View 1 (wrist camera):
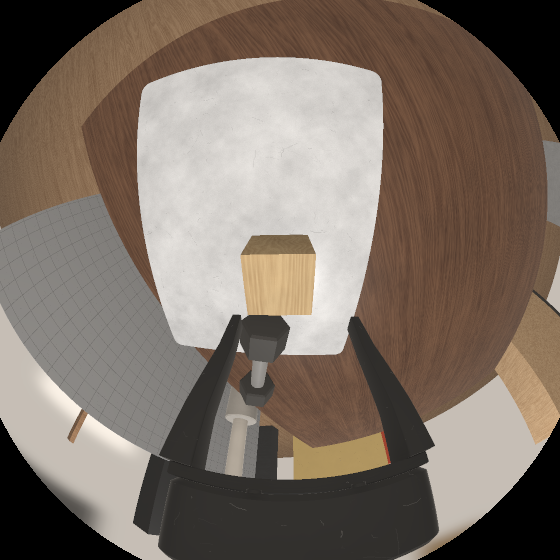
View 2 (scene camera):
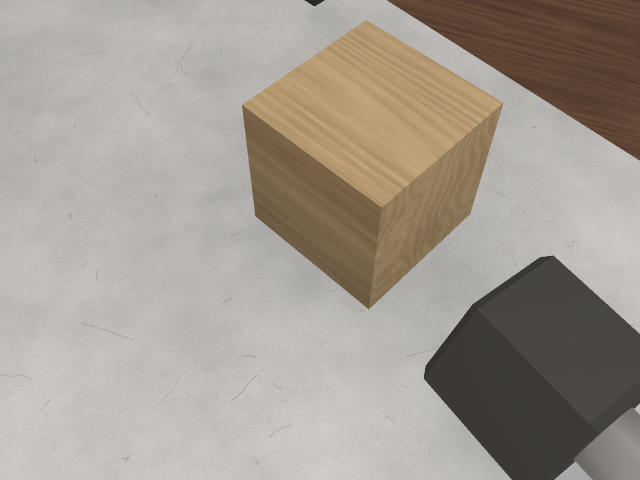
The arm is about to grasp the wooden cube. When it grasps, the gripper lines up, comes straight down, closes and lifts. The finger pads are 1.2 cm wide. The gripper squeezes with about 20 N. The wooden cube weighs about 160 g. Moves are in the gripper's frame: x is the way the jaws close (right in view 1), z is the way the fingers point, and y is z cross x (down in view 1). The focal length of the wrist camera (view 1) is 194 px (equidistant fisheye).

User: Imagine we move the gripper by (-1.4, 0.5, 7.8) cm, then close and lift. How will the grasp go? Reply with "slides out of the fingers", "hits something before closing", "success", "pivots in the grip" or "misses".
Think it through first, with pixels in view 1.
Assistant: Open fingertips: (243, 275) and (314, 277)
Their height above the table: 4.2 cm
Way in: clear.
The fingers overlap it by 2.3 cm from their tips.
Width at the pads: 6.4 cm
Once gripped, the pads press on it head-on.
Weight: about 160 g
Center of mass: (279, 272), 0.1 cm horizontally from the middle of where it's gripped
The pads can hold that.
Answer: success

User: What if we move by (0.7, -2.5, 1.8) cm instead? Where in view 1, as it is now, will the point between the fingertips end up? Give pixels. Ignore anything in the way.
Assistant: (308, 277)

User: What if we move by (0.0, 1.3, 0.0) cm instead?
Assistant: (295, 337)

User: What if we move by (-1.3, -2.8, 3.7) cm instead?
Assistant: (278, 262)

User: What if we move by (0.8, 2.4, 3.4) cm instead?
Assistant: (301, 318)

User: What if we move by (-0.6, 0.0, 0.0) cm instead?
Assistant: (287, 323)

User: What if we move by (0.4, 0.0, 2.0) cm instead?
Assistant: (300, 306)

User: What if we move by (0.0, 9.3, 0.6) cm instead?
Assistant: (289, 387)

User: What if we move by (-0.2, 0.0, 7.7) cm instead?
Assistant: (290, 272)
